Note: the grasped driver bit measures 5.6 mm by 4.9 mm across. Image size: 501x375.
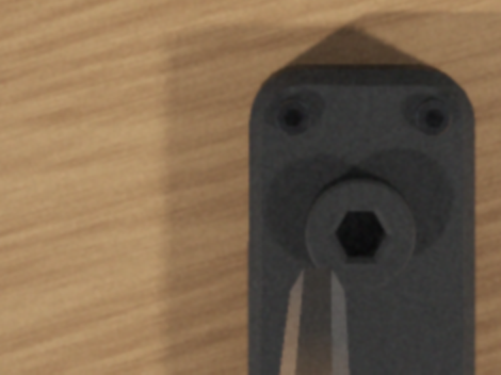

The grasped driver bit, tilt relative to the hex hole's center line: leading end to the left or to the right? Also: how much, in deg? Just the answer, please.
1 deg right
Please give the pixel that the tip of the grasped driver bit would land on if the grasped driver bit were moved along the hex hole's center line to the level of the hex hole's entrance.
(316, 248)
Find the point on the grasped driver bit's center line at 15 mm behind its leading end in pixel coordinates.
(316, 334)
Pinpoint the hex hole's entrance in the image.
(360, 235)
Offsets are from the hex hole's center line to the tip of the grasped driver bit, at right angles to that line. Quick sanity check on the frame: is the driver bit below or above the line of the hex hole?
Below
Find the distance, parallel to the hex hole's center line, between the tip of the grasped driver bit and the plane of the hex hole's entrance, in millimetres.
Can't tell exactly from nearly end-on: about 4 to 19 mm. A side view would help.
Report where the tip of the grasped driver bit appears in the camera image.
(317, 291)
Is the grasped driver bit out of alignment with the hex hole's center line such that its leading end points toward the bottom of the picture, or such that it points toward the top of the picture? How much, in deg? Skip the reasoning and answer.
2 deg down
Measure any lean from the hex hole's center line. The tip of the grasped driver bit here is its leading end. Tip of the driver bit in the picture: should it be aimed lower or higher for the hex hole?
higher
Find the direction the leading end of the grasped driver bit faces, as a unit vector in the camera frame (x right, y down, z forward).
[0.01, 0.05, 1.00]
